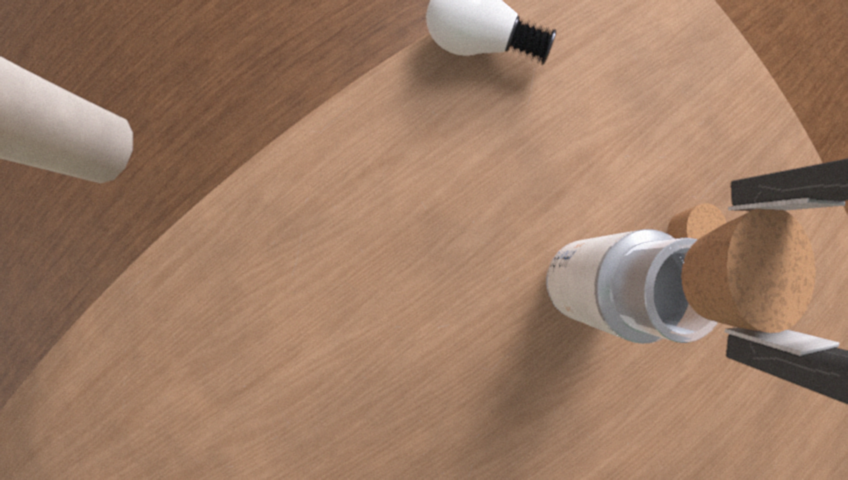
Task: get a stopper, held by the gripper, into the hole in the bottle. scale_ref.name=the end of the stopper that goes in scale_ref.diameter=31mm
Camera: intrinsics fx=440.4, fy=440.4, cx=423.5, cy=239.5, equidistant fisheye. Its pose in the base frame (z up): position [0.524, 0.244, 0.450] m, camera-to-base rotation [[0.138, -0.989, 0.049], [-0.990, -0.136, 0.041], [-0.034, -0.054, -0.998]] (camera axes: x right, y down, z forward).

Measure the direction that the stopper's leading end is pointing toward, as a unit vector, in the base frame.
[-0.08, -0.07, -0.99]
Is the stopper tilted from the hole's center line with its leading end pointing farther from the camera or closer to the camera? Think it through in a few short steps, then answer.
If it were straight, the stopper would be seen about 36° from end-on
It's seen about 33° from end-on
Its back end leans 36 - 33 = 3° closer to the camera, so its leading end points farther from the camera
So: Farther
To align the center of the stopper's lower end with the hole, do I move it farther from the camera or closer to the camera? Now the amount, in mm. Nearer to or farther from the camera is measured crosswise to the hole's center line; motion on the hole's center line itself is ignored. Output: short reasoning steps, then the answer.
Leading end at [717, 276], hole at [689, 290]
Gap along the axis ≈ 22.6 mm
Pushed straight in, it lands at [682, 275]
Its miss has a component of 8.1 px closer to the camera
Scale that way ≈ 2.2 px/mm
Offset = 8.1 / 2.2 = 3.7 mm
So: Farther, 3.7 mm
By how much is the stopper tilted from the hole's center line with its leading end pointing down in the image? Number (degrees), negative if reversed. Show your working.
Leading end at [717, 276]
20 mm back along its center line: [753, 271]
If it were straight, that would be at [756, 278]
The difference has a component of 6.1 px up in the image
At about 3.63 px/mm, that's 6.1 / 3.63 = 1.7 mm
Its back end leans asin(1.7 / 20) = 5° that way, so its leading end points down in the image
So: 5
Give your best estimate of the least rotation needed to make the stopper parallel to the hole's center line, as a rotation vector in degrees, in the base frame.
[4, -5, 0]
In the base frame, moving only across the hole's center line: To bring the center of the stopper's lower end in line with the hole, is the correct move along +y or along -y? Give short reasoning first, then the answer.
Move down in the image ≈ 5.3 mm, along [-1.00, -0.05, 0.00]
Move farther from the camera ≈ 3.7 mm, along [0.05, -1.00, 0.00]
y: 5.3 × -0.05 + 3.7 × -1.0 = -4.0 mm
So: -y
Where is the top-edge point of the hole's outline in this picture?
[692, 247]
